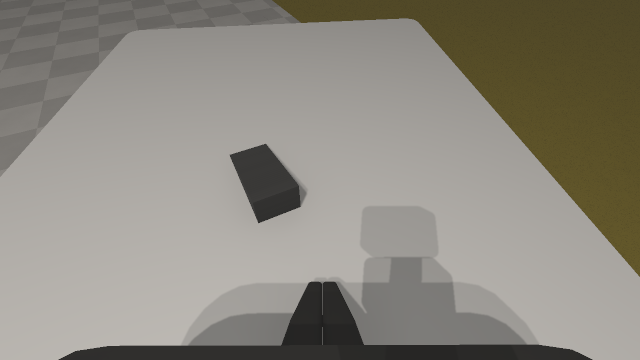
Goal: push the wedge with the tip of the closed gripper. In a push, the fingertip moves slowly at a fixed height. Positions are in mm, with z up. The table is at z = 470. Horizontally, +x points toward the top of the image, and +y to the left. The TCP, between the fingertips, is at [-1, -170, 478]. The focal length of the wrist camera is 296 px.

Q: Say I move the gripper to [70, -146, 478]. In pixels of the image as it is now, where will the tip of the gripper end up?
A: [287, 190]

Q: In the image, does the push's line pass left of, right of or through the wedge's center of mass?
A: Right of it

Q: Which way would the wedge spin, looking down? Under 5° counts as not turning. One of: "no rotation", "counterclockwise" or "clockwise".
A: counterclockwise

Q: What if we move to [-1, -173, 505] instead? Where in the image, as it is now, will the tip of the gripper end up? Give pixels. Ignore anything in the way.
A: [329, 268]

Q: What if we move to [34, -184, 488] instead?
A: [346, 224]

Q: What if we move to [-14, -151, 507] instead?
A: [277, 294]
